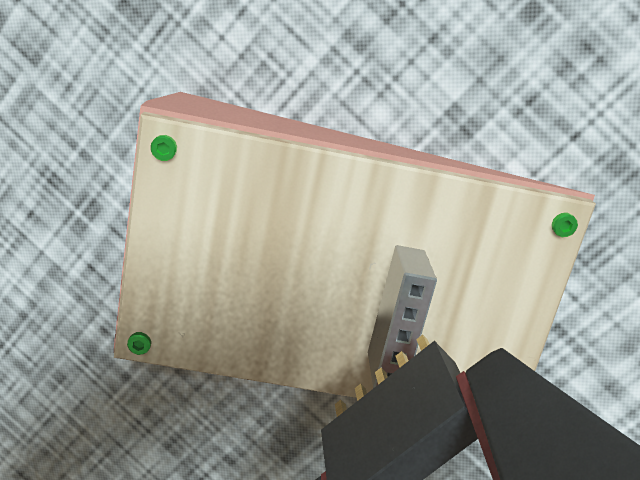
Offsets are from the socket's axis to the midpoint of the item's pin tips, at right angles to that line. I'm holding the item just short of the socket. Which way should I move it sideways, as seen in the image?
Right.
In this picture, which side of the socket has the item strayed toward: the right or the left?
It has strayed toward the left.
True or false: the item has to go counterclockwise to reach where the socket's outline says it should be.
True.
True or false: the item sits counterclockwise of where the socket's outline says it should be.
False.
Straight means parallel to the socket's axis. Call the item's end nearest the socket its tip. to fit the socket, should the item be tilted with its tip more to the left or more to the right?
right
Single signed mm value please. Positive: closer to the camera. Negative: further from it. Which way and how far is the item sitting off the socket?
-1.5
